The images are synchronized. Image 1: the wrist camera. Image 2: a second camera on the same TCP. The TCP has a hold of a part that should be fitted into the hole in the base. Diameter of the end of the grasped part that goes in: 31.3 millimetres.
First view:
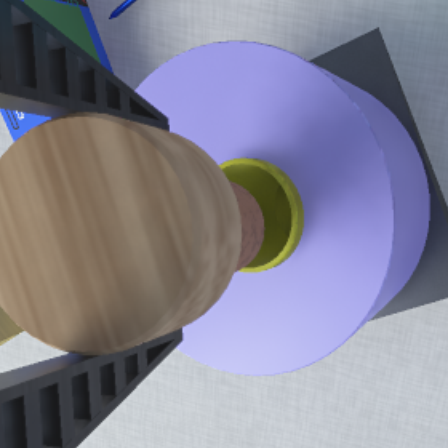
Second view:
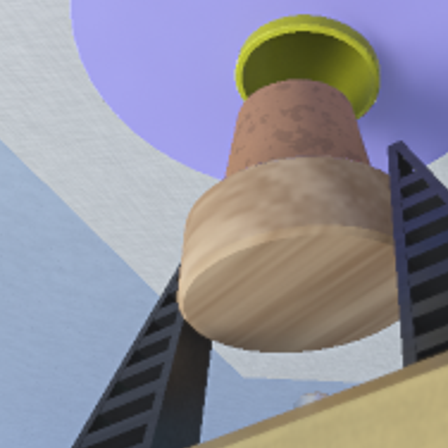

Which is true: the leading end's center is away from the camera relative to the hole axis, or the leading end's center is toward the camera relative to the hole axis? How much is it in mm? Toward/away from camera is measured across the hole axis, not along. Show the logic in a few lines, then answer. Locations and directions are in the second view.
The second view: leading end at (295, 120), hole at (307, 83)
The first view: leading end at (218, 227), hole at (244, 216)
Let g be the gap along the axis, d the offset away from the second view's camera, and s the offset to the right in the second view
s ≈ -1.6 mm
In the second view it looks 8.5 mm out along the axis: 0.68 g + 0.73 d + 0.01 s = 8.5
In the first view it looks 6.8 mm out along the axis: 0.6 g - 0.58 d - 0.55 s = 6.8
Solving: g = 11.1 mm, d = 1.3 mm
=> 1.3 mm away

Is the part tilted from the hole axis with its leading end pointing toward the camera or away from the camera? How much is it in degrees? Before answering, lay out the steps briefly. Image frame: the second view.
If it were straight, the part would be seen about 46° from end-on
It's seen about 50° from end-on
Its back end leans 50 - 46 = 4° away from the camera, so its leading end points toward the camera
=> 4° toward

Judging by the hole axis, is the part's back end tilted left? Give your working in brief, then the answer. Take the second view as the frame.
Leading end at (295, 120)
30 mm back along its center line: (303, 243)
If it were straight, that would be at (280, 237)
The difference has a component of 23.2 px right
At about 5.35 px/mm, that's 23.2 / 5.35 = 4.3 mm
Its back end leans asin(4.3 / 30) = 8° that way, so its leading end points left
=> No

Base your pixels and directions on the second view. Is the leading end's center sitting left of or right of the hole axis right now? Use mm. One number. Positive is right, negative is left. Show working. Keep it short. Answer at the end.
Leading end at (295, 120), hole at (307, 83)
Gap along the axis ≈ 11.1 mm
Pushed straight in, it lands at (300, 86)
Its miss has a component of 6.8 px left
Scale that way ≈ 4.19 px/mm
Offset = 6.8 / 4.19 = 1.6 mm
=> -1.6

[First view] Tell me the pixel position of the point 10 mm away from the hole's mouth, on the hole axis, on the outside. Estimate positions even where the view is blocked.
(220, 219)

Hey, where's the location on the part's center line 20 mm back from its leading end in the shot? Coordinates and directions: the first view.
(166, 230)

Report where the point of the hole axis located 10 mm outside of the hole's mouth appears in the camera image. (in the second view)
(303, 113)

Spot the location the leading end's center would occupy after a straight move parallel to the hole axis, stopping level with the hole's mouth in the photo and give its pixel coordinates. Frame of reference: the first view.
(245, 223)

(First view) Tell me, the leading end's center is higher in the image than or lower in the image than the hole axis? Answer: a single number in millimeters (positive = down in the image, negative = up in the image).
2.1

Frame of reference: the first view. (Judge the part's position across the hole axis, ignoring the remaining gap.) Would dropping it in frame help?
No

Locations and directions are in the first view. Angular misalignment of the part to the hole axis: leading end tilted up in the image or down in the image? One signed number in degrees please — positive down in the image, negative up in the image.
4
